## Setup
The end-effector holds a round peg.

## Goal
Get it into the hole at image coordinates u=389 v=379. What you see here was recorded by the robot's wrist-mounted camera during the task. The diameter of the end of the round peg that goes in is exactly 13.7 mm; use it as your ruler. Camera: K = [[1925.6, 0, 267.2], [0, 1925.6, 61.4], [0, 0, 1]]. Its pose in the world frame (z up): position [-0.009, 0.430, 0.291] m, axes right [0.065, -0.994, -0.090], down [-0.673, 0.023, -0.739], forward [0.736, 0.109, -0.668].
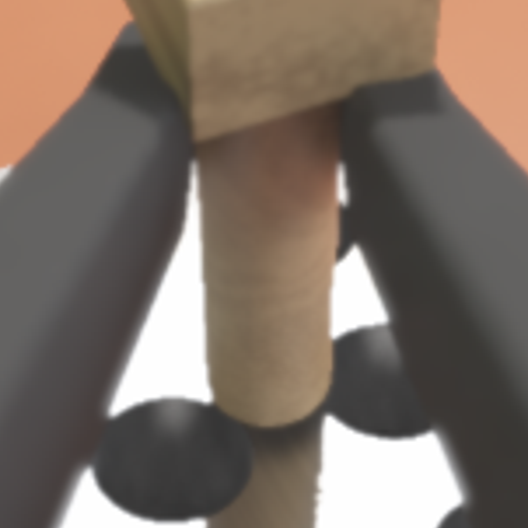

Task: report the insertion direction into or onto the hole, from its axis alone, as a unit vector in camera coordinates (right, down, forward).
[-0.03, 0.78, 0.63]

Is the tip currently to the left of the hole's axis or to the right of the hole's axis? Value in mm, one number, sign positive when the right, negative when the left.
-13.3

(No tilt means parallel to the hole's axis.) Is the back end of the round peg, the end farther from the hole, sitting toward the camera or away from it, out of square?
Toward the camera

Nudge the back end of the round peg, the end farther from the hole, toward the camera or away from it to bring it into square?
Away from it

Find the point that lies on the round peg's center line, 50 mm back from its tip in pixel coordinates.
[267, 51]

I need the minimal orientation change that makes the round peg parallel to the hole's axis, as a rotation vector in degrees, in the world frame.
[1, 8, 1]

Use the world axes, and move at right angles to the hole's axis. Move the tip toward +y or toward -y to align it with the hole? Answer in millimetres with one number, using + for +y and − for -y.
-13.2

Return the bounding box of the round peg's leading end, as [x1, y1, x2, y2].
[204, 319, 331, 426]

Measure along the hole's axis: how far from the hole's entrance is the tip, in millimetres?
3.6 mm

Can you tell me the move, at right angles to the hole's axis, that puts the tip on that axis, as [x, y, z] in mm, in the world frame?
[3.2, -13.2, -1.7]

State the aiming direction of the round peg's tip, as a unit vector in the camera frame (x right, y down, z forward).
[0.00, 0.69, 0.73]

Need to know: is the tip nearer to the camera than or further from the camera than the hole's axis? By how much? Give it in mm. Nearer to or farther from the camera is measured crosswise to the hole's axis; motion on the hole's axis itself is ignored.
nearer, 3.4 mm

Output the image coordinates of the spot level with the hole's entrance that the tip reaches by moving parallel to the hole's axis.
[266, 394]

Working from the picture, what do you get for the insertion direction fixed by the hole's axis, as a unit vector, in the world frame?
[-0.06, 0.11, -0.99]

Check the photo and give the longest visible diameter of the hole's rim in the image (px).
158 px

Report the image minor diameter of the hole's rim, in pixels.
118 px

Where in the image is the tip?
[267, 371]

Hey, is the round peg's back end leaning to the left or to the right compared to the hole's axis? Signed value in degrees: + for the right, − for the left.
-1

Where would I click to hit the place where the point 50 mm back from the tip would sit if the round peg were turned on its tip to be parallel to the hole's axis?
[281, 0]

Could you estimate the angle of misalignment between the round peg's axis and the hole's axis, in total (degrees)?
8°
